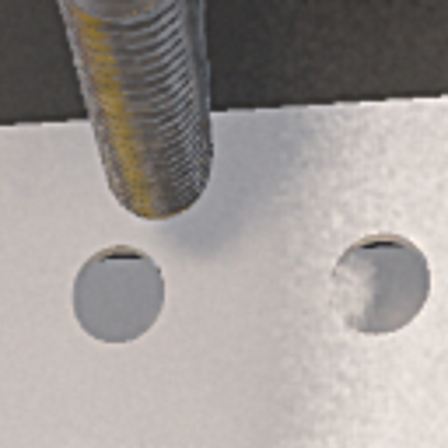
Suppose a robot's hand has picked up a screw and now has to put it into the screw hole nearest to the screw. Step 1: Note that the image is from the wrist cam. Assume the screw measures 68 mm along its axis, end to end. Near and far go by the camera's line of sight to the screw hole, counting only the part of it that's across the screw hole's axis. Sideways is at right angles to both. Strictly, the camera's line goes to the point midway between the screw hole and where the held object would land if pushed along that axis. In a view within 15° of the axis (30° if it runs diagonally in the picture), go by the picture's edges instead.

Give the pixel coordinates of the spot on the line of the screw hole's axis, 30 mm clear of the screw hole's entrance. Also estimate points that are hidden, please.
[65, 177]

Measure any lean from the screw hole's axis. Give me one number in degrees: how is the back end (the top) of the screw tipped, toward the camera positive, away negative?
+2°

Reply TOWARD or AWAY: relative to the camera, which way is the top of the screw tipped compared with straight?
TOWARD

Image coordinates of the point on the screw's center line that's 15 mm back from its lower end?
[146, 87]

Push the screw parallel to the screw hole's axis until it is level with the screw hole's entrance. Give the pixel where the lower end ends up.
[179, 242]

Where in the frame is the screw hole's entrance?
[118, 294]

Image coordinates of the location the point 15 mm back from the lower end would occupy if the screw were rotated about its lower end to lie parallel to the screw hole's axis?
[138, 86]

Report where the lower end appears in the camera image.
[159, 166]

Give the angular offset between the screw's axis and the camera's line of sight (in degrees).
22

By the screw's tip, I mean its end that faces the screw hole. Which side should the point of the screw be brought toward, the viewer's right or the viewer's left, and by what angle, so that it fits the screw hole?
The viewer's right, 2°

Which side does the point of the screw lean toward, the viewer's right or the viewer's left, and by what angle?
The viewer's left, 2°

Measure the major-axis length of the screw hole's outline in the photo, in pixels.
99

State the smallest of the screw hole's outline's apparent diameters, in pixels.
91

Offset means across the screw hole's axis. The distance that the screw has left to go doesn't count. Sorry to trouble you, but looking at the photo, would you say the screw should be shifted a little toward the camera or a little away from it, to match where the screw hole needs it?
toward

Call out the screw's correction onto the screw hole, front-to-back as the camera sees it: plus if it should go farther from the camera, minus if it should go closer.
-2.4 mm
